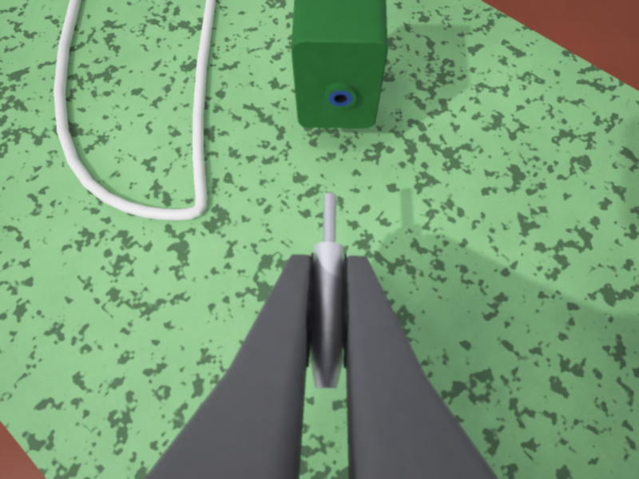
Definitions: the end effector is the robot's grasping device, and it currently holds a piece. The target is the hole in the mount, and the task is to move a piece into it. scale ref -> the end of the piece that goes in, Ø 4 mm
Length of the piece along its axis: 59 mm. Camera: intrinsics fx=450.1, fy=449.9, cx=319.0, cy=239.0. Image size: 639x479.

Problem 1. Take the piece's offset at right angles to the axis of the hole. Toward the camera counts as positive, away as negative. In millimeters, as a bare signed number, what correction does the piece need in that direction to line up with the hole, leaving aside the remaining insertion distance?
-1.8

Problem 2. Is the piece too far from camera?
No

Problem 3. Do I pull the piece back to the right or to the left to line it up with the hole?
right

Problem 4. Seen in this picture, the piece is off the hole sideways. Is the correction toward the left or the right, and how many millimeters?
Toward the right, 2.9 mm

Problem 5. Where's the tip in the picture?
(330, 194)

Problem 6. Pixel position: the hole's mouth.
(340, 98)

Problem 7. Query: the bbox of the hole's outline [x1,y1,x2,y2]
[333, 94, 346, 102]

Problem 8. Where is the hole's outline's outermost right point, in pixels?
(346, 98)

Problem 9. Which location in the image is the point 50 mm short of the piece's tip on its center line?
(326, 355)

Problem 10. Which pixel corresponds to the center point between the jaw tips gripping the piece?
(328, 277)

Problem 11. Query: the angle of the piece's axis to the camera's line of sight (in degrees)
63 deg

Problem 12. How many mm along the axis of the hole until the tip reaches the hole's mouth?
38.7 mm

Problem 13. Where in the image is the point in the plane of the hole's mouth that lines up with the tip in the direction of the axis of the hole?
(332, 95)
